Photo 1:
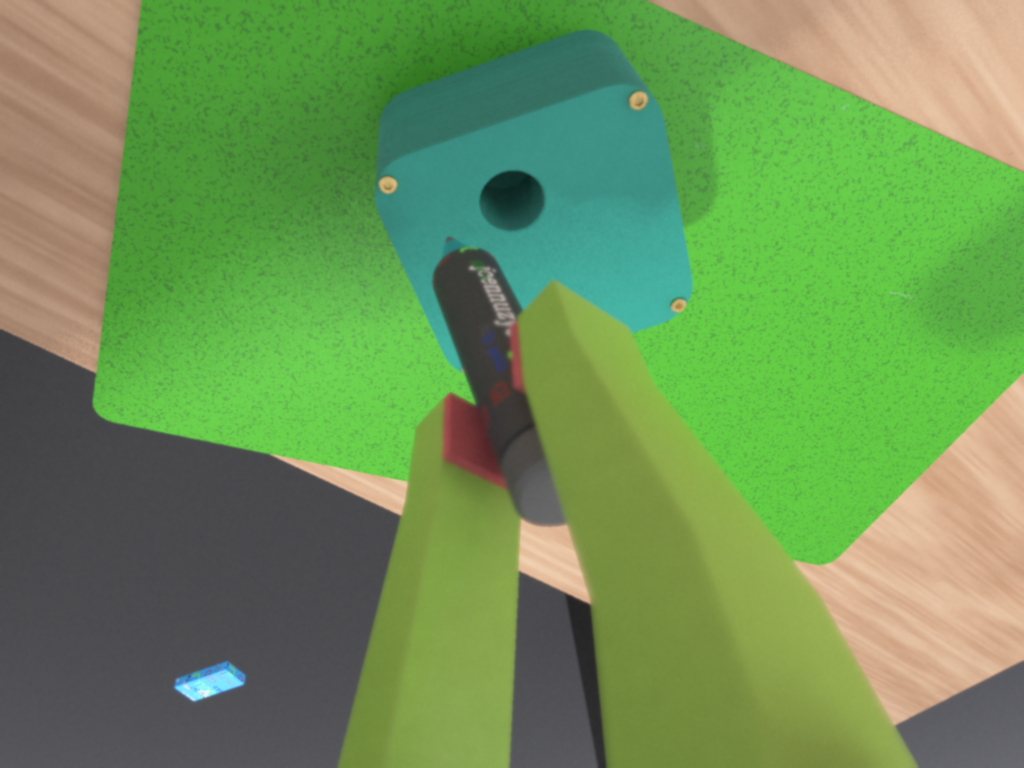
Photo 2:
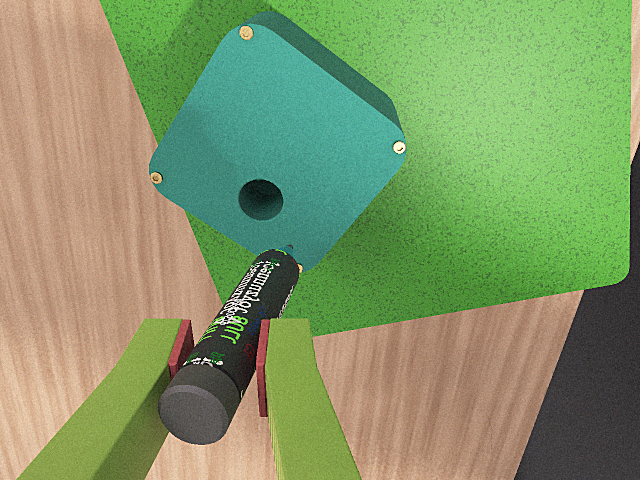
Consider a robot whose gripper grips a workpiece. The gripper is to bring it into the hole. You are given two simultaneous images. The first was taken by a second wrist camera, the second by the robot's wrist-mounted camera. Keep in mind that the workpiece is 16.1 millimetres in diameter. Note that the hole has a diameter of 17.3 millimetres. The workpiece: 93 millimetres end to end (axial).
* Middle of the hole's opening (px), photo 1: [512, 202]
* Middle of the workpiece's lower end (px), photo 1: [449, 239]
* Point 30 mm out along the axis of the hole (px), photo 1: [525, 261]
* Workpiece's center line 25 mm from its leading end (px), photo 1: [470, 287]
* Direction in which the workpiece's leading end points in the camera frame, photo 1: [-0.26, -0.57, 0.78]
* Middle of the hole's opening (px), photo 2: [260, 200]
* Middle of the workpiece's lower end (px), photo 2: [290, 246]
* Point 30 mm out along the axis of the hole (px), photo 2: [247, 237]
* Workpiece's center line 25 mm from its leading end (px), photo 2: [273, 276]
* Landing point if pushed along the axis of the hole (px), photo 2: [293, 229]
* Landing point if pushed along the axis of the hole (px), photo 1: [446, 214]

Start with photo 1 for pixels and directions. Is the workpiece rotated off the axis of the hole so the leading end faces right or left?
Left

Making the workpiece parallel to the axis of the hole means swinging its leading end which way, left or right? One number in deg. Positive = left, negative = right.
-9.0

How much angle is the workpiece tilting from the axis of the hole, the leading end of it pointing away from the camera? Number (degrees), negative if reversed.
+2.1

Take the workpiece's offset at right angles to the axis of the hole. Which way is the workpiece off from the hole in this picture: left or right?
left

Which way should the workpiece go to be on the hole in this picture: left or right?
right
